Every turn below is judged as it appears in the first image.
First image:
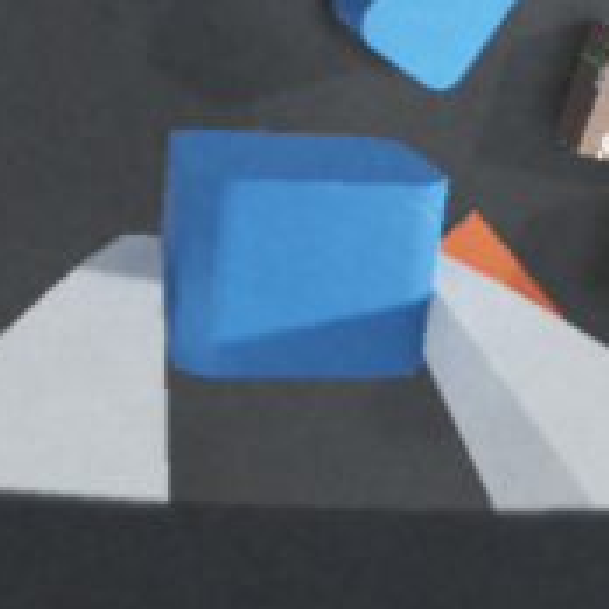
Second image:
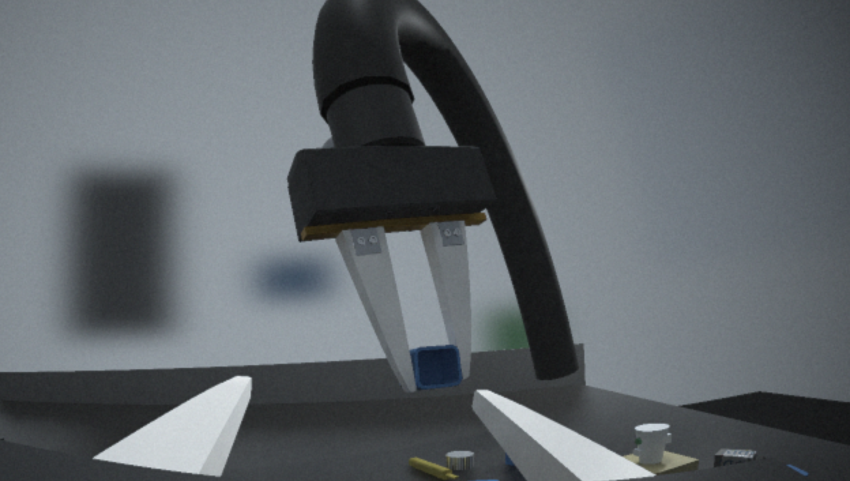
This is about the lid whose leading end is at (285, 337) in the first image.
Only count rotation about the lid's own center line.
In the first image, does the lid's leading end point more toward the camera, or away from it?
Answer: Away

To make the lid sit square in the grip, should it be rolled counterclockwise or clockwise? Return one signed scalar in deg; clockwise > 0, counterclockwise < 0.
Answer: +7

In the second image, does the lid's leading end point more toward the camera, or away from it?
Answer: Toward

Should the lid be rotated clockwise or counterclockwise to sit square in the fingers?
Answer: Clockwise
